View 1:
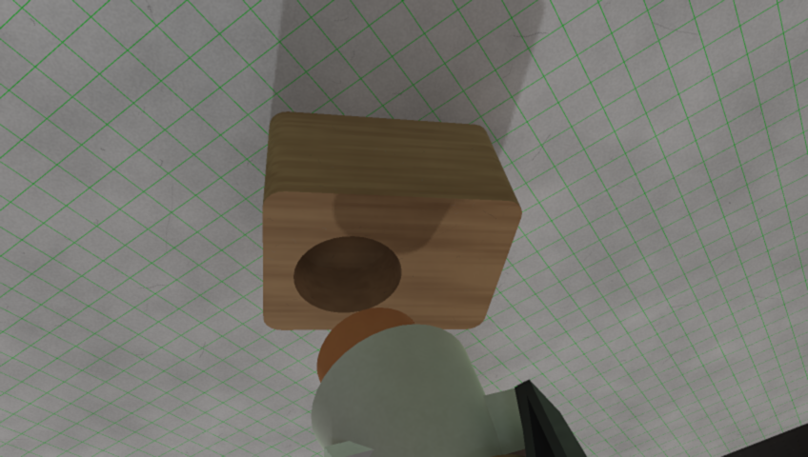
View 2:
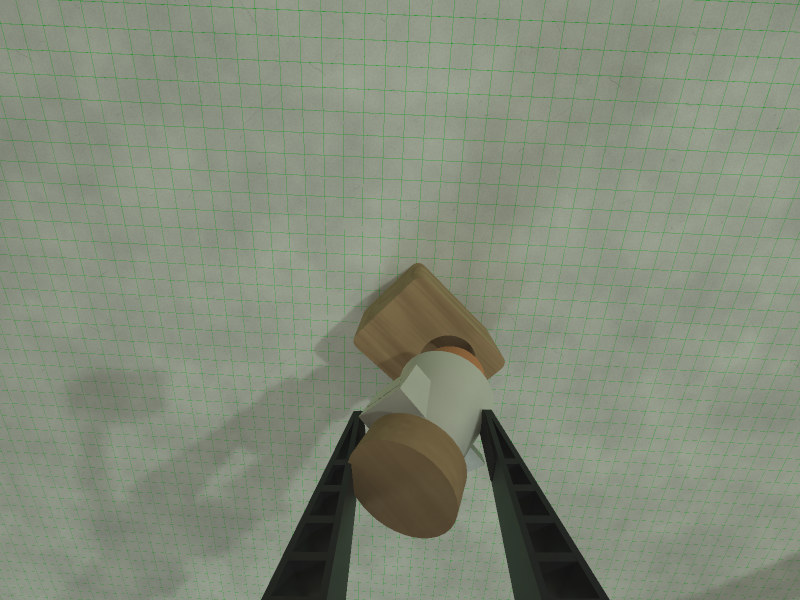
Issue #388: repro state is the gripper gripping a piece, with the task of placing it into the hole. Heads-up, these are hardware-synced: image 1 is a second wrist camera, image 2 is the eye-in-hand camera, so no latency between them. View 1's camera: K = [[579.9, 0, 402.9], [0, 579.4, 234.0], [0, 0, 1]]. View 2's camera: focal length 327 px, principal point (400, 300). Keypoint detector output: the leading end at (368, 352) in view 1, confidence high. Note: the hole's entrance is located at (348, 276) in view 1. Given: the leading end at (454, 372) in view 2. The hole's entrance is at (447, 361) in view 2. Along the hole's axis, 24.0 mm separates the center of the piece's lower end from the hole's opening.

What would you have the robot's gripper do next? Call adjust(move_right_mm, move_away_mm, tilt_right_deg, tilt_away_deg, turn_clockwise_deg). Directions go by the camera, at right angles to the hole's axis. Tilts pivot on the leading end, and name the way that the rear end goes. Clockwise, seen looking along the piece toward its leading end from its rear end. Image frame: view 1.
adjust(-3.6, -5.5, -16, 14, 0)
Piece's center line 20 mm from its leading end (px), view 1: (396, 400)
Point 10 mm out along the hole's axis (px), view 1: (350, 301)
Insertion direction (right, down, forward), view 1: [-0.13, -0.65, 0.74]
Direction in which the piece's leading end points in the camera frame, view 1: [-0.39, -0.41, 0.82]
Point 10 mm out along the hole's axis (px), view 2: (449, 370)
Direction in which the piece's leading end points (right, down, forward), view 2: [0.38, -0.30, 0.87]
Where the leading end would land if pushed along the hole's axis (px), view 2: (448, 350)
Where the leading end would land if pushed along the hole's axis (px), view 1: (361, 288)
